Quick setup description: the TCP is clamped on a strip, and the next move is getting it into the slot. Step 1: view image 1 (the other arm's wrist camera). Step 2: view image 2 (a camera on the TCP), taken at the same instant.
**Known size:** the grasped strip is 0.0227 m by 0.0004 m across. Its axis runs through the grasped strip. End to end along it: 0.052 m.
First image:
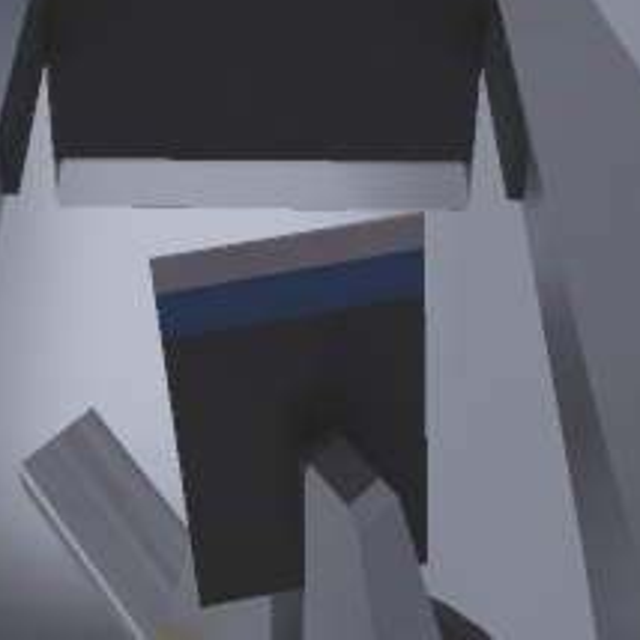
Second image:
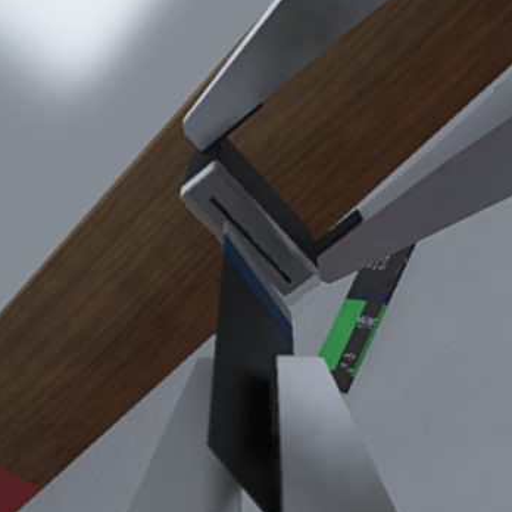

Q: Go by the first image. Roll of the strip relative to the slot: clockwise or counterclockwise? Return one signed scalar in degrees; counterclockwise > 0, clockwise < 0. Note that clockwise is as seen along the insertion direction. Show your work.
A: Across its tip, its midline runs from [155, 259] to [417, 214]
Matched to the slot, that would run from [155, 241] to [420, 232]
So it's rolled about 9° clockwise
So: -9

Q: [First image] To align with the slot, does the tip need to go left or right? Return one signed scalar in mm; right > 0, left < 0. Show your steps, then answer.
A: Tip at [287, 236], slot at [262, 164]
Gap along the axis ≈ 8.1 mm
Pushed straight in, it lands at [288, 164]
Its miss has a component of 26.2 px right
Scale that way ≈ 12.63 px/mm
Offset = 26.2 / 12.63 = 2.1 mm
So: -2.1

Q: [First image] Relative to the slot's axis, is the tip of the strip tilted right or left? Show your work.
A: Tip at [287, 236]
20 mm back along its center line: [299, 386]
If it were straight, that would be at [285, 398]
The difference has a component of 14.2 px right
At about 11.43 px/mm, that's 14.2 / 11.43 = 1.2 mm
Its back end leans asin(1.2 / 20) = 3° that way, so its tip points left
So: Left

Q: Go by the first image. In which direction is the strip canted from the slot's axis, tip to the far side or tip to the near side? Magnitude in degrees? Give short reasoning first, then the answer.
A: Tip at [287, 236]
20 mm back along its center line: [299, 386]
If it were straight, that would be at [285, 398]
The difference has a component of 11.8 px to the far side
At about 10.53 px/mm, that's 11.8 / 10.53 = 1.1 mm
Its back end leans asin(1.1 / 20) = 3° that way, so its tip points to the near side
So: Near side, 3°

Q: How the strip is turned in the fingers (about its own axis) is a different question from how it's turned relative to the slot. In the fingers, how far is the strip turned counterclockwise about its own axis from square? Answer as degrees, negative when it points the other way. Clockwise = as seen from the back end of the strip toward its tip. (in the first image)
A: 31
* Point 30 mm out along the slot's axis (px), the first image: [261, 411]
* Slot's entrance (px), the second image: [251, 241]
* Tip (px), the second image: [258, 269]
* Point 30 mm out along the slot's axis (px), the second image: [250, 326]
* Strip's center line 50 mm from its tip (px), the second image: [259, 494]
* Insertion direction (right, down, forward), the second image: [0.00, -0.30, 0.95]
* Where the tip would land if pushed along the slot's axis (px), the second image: [258, 249]

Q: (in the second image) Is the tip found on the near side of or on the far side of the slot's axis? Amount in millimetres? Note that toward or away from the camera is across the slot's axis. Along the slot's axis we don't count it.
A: Far side, 1.6 mm

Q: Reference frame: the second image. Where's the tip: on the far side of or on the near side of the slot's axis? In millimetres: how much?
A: Far side, 1.6 mm
